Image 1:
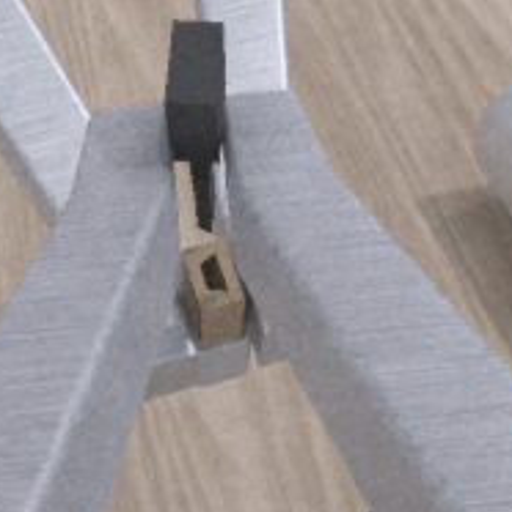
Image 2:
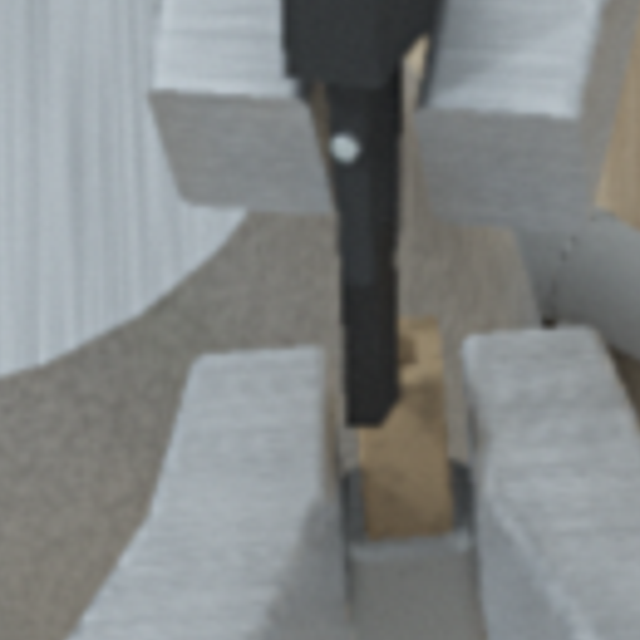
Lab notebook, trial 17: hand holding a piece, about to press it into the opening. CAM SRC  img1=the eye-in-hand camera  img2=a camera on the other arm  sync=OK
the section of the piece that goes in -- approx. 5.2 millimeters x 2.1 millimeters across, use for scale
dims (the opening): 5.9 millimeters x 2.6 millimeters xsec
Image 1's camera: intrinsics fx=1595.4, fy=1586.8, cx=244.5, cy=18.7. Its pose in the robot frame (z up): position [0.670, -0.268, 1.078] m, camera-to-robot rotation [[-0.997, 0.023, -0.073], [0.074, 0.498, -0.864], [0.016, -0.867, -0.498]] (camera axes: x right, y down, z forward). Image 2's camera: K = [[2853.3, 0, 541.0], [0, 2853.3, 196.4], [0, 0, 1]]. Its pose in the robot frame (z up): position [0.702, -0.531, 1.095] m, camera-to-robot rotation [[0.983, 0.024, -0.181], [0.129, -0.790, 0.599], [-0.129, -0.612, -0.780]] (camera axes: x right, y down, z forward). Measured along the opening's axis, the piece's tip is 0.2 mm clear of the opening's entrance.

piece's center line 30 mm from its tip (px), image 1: (197, 99)
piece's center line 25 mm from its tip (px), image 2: (364, 42)
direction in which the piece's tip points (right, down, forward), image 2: [0.00, 0.89, 0.45]
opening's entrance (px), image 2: (396, 351)
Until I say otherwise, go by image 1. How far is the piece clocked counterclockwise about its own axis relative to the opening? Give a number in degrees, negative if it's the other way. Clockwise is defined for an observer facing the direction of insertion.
-21.6
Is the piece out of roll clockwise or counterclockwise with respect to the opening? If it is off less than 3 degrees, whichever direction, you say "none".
clockwise
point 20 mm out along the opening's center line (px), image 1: (215, 204)
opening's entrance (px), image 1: (212, 274)
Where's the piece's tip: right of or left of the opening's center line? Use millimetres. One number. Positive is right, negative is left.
-1
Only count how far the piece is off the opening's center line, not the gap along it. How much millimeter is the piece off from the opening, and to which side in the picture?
1 mm to the left
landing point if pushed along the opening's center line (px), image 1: (206, 217)
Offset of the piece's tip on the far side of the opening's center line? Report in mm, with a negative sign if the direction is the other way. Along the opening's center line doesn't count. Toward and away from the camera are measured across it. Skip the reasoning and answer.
8
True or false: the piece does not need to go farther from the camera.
True
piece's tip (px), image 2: (375, 411)
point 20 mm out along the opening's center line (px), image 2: (376, 66)
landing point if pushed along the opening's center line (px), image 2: (375, 414)
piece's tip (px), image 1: (206, 217)
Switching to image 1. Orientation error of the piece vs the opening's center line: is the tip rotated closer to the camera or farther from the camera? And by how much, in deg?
closer, 0.7 degrees
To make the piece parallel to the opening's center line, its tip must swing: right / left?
left
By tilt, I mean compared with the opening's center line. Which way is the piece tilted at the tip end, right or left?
Right
